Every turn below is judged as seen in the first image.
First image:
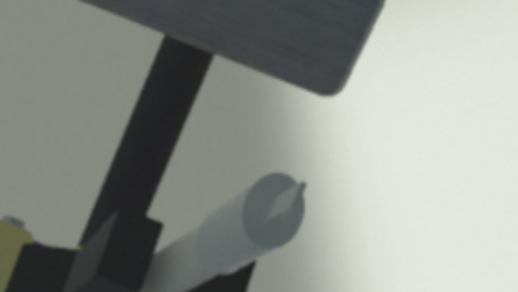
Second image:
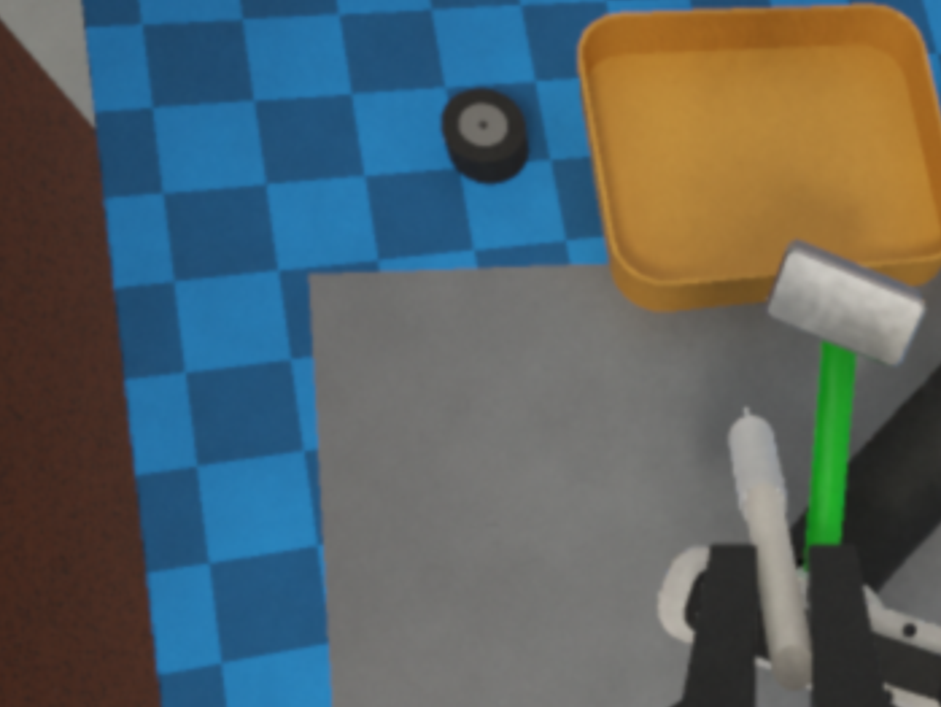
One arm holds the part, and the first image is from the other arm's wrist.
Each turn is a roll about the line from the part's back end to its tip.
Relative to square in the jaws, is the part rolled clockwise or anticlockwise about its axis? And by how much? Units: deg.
6.6° clockwise
